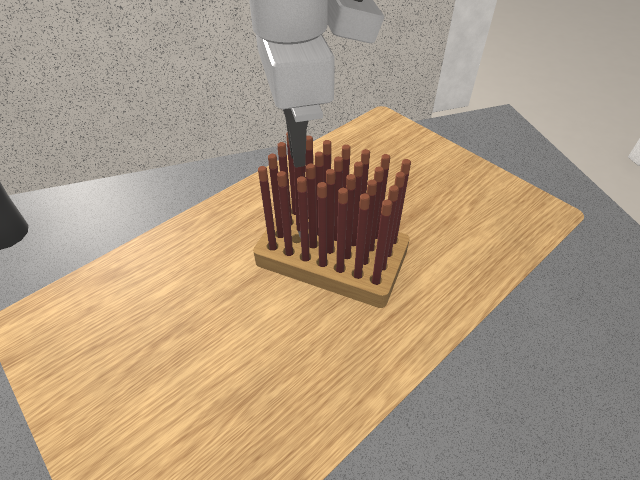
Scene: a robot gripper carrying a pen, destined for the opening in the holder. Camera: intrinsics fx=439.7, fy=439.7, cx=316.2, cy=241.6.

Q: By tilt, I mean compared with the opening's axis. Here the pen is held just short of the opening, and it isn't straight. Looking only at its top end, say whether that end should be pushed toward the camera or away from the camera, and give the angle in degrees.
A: Away from the camera, 1.6°
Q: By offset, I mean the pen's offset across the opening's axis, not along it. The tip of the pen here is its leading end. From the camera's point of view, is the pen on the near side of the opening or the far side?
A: The near side.
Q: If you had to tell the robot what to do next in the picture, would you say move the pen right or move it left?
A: I'd say move it left.
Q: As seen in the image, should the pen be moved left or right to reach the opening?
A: Left
